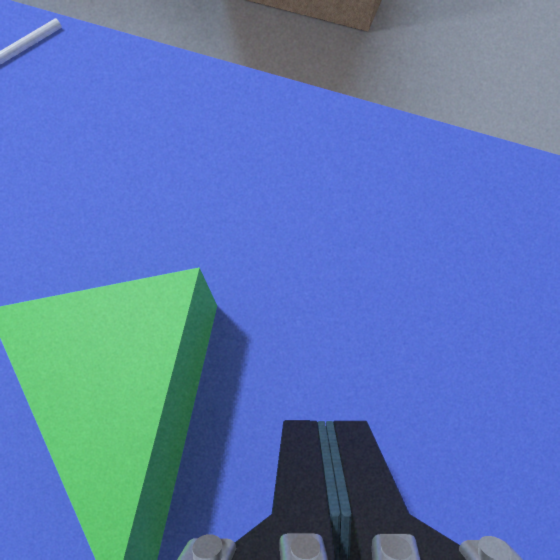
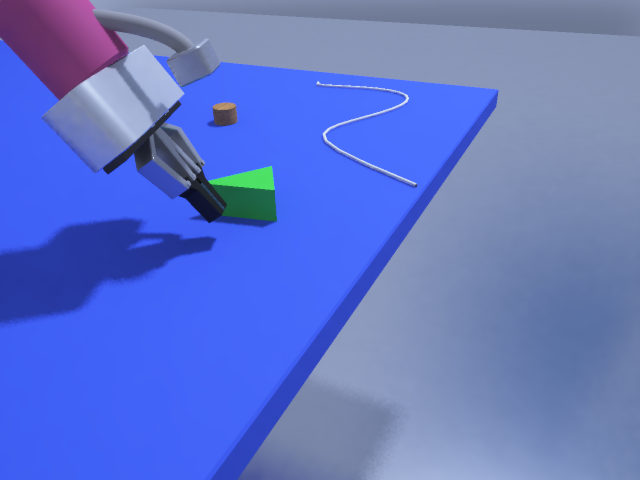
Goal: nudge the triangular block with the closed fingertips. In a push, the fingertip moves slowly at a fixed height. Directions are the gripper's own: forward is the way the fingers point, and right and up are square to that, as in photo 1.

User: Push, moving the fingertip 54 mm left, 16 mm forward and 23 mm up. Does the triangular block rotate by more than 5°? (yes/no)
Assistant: yes
